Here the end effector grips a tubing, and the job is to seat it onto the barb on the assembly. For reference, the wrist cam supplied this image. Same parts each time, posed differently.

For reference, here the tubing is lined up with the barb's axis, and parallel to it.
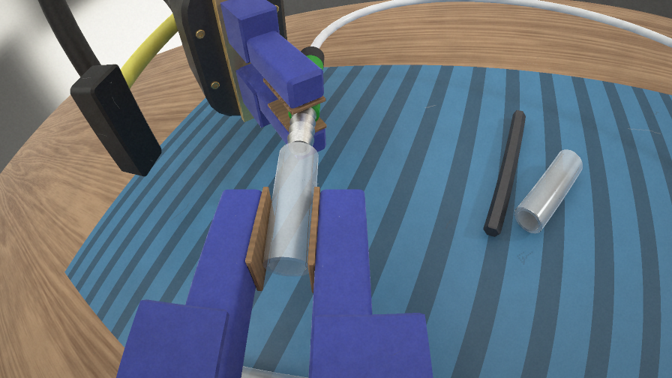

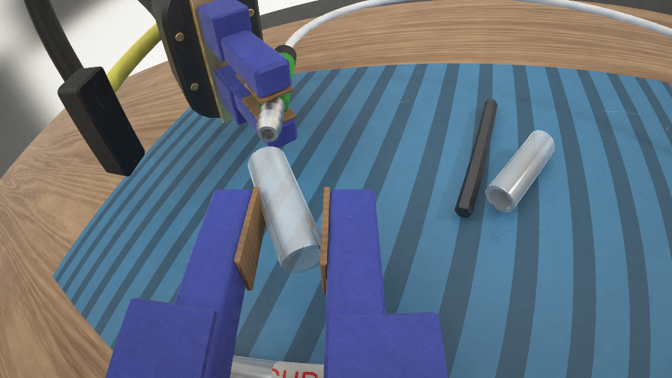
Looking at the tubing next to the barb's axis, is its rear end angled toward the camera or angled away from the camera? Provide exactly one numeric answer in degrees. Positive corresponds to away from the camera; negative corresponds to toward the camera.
-7

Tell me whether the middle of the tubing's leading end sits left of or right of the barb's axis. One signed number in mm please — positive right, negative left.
1.4

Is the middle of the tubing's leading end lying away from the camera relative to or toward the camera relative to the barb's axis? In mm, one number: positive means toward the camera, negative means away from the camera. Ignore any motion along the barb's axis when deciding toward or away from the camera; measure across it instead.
-2.7

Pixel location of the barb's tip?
(267, 134)

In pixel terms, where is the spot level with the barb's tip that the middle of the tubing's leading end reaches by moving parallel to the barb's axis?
(270, 140)

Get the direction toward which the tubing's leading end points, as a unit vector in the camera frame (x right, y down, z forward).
[-0.38, -0.70, 0.60]

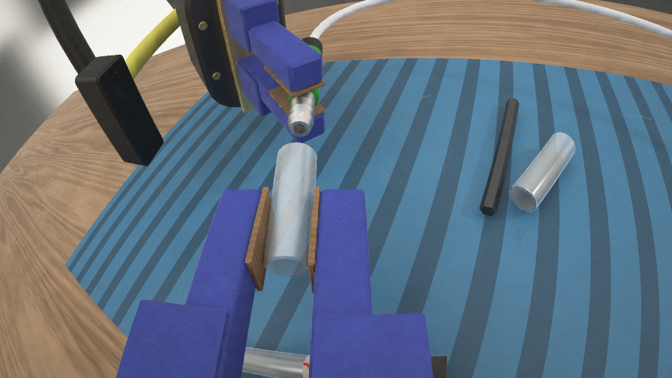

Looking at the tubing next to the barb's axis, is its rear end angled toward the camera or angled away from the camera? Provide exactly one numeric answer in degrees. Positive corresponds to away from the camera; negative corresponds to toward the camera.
-1

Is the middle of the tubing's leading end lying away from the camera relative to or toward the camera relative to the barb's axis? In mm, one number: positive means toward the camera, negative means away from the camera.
-2.2

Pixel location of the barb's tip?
(299, 129)

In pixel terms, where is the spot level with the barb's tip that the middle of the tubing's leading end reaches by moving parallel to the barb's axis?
(299, 133)

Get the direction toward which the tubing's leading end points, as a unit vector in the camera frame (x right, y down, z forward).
[-0.01, -0.79, 0.61]

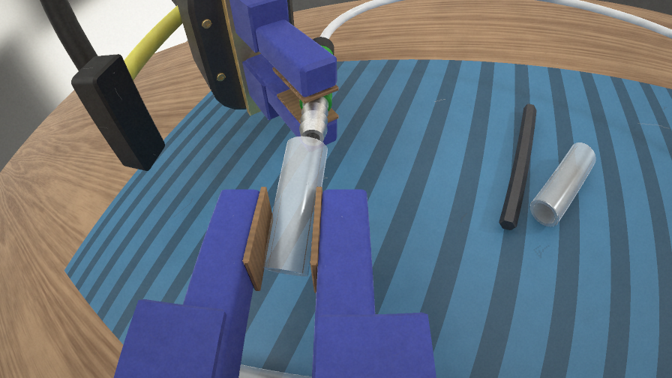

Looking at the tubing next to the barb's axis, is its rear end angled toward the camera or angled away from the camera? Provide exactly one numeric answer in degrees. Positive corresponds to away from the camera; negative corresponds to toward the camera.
16

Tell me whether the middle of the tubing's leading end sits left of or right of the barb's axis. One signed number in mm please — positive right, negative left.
-1.5

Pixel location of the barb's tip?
(312, 137)

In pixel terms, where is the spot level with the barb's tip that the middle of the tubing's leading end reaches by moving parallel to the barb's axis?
(308, 137)

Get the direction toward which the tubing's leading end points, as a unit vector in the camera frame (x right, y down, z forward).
[0.13, -0.92, 0.36]

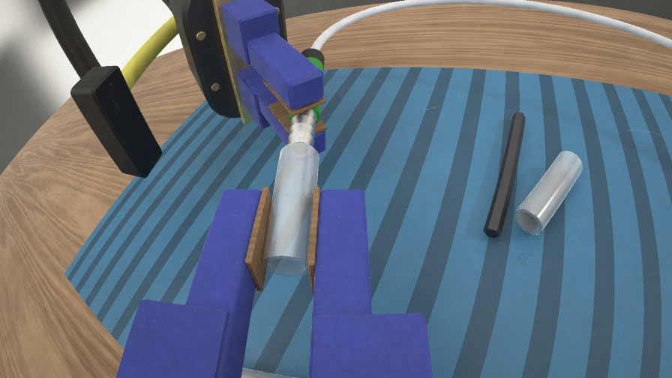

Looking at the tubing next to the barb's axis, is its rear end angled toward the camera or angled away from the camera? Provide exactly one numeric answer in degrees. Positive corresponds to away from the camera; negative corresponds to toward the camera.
0

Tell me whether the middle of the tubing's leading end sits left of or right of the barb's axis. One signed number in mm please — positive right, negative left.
0.1

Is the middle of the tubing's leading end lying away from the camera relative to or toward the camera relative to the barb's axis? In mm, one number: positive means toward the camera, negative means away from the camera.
0.1

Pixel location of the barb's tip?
(299, 149)

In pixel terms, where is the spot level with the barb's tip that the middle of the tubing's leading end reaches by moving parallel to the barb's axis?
(300, 149)

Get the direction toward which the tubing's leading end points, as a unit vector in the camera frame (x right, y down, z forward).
[0.02, -0.79, 0.61]

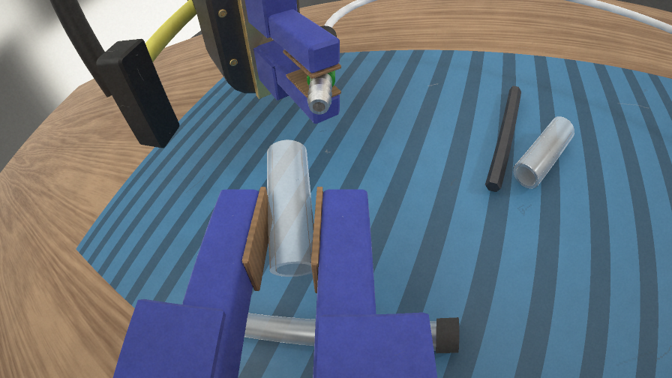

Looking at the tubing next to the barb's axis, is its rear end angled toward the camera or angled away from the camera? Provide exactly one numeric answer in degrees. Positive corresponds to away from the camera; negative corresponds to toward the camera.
4

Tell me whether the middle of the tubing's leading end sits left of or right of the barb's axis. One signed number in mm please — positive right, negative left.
-10.0

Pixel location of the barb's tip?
(318, 106)

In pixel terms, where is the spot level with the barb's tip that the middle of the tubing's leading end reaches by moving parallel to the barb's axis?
(294, 107)

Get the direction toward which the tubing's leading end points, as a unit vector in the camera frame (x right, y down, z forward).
[-0.12, -0.85, 0.52]

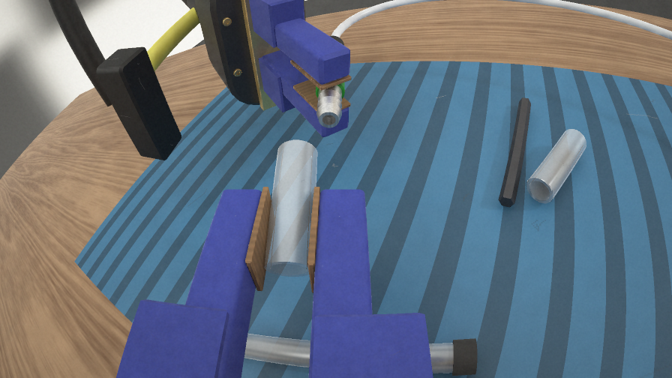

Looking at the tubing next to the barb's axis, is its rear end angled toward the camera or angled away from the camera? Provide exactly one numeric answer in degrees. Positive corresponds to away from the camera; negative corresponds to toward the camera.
7

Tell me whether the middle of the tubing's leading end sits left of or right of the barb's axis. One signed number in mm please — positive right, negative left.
-10.4

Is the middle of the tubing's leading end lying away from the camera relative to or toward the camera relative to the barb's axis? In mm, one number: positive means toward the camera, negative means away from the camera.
-1.5

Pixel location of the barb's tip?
(328, 120)

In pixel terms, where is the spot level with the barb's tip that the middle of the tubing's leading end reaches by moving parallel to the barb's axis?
(302, 120)

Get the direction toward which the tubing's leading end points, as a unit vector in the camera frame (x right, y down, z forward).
[0.00, -0.85, 0.53]

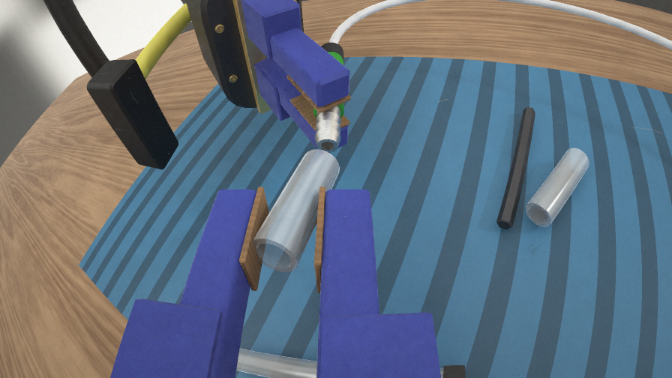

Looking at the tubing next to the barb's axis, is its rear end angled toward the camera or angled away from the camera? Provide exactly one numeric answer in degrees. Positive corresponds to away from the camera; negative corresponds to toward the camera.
-14

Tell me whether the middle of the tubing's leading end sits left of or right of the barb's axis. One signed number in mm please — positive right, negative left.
-2.0

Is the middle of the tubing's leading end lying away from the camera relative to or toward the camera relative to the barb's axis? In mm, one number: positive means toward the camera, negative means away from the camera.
-0.4

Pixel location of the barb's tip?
(327, 146)

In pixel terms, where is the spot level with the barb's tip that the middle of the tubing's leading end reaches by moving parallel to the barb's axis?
(322, 146)

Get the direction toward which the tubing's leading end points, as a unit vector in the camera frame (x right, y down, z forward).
[0.27, -0.63, 0.72]
